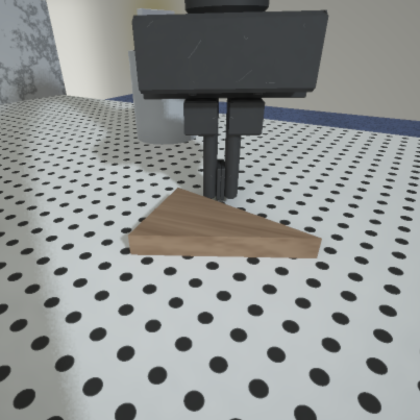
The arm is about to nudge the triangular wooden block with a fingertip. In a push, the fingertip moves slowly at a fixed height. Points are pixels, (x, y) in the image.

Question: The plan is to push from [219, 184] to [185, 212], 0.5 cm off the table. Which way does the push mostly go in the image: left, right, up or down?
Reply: left

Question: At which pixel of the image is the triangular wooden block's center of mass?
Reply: [204, 226]

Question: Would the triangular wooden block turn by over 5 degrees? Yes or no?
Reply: Yes
